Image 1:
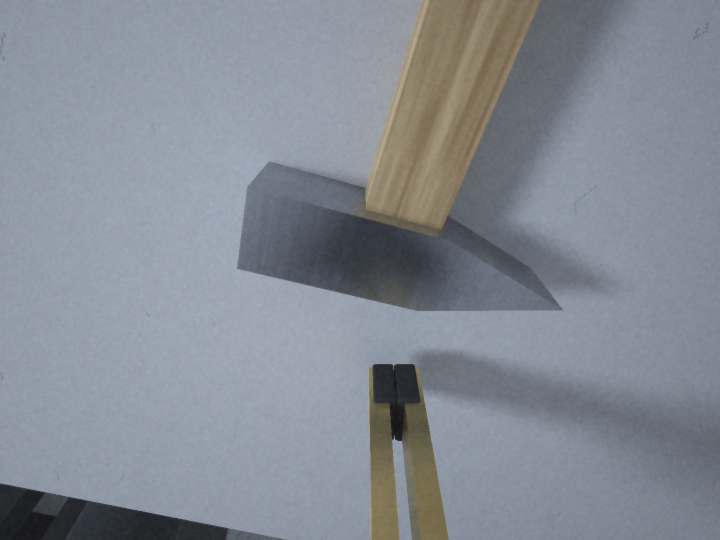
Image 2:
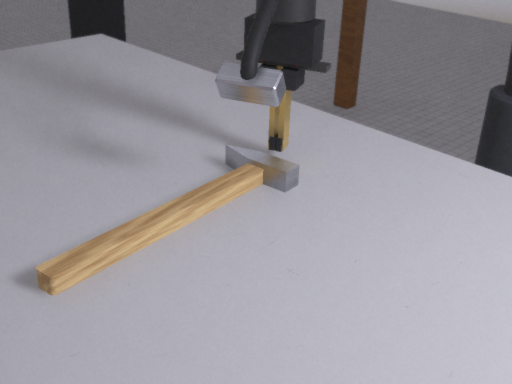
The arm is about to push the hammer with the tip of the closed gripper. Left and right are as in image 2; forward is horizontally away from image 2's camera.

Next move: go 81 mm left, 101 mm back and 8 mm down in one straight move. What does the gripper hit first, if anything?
The hammer
